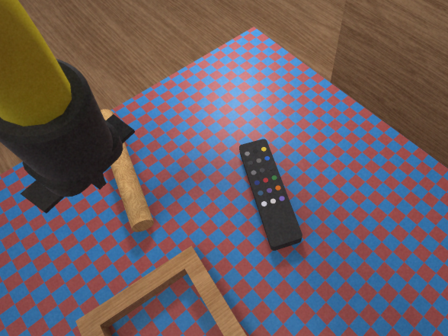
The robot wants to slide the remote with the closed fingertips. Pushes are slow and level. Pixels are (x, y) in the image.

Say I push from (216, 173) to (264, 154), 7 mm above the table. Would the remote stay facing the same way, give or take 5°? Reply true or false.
false
